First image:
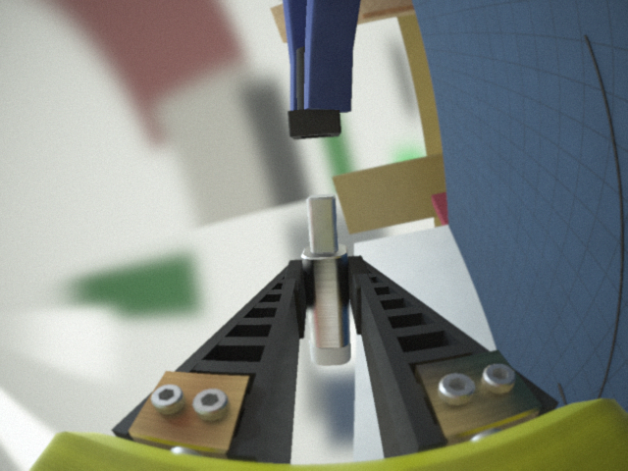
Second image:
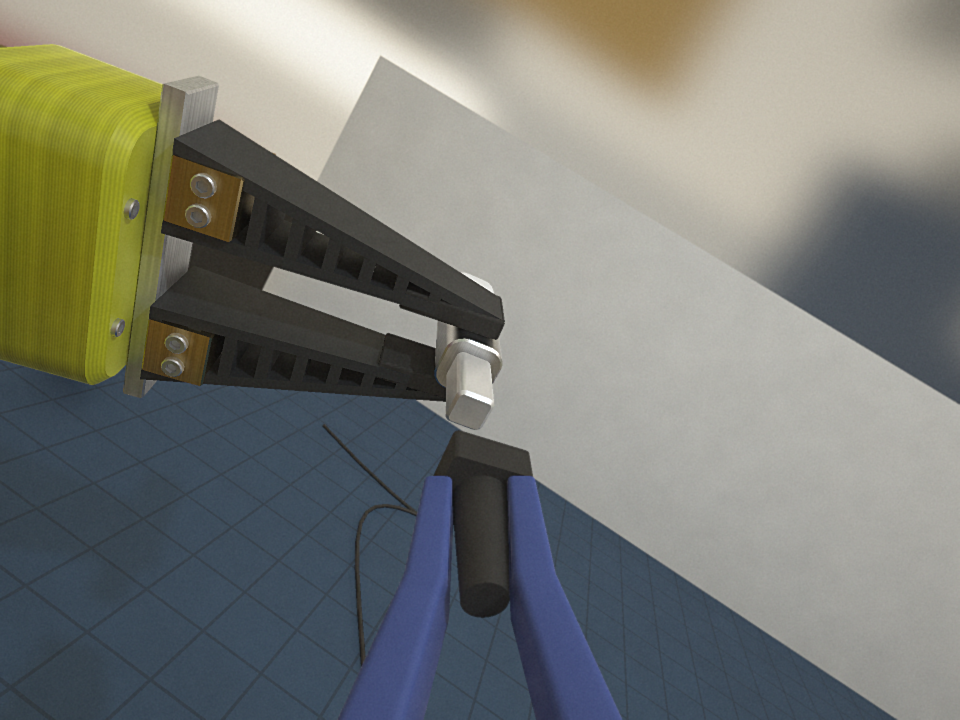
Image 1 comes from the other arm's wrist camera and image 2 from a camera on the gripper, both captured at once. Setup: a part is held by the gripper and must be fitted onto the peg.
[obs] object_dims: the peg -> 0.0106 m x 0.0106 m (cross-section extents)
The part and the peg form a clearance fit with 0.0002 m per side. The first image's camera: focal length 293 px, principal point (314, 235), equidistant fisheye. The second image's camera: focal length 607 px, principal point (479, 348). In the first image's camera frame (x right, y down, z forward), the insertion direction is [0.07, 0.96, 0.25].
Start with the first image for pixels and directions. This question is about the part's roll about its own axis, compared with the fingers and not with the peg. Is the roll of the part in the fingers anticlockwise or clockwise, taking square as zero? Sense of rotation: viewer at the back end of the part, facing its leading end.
clockwise
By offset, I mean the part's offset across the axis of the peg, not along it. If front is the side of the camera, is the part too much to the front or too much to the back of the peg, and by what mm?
Too much to the back, 1.4 mm.
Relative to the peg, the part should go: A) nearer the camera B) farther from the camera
A
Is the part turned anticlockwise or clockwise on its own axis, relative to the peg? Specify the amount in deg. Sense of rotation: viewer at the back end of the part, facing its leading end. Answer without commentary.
4° anticlockwise
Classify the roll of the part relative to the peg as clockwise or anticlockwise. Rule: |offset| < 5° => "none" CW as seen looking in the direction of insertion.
none
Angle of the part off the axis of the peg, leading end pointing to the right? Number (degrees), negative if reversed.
0
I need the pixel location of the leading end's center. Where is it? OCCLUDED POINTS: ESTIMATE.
(316, 136)
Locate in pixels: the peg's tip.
(321, 195)
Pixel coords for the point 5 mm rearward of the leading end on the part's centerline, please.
(315, 123)
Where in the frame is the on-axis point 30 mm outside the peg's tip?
(315, 116)
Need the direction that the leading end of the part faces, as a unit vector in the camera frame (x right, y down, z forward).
[0.07, 0.96, 0.25]
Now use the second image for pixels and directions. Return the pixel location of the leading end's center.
(478, 469)
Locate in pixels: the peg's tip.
(469, 412)
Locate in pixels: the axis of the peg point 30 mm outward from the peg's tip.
(472, 492)
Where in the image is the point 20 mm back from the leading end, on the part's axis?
(481, 536)
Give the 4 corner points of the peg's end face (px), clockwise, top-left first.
(461, 393), (492, 405), (477, 430), (447, 419)
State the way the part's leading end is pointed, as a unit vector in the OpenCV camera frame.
[-0.03, -0.48, 0.87]
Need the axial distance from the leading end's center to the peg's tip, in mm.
22.4
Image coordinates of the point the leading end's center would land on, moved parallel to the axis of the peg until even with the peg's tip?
(475, 412)
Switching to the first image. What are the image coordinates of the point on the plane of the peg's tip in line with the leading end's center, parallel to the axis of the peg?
(320, 195)
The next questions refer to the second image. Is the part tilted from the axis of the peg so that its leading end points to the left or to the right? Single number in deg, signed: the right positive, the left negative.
0
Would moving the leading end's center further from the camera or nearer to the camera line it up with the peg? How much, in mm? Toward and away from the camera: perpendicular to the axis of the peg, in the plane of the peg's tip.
0.2 mm nearer
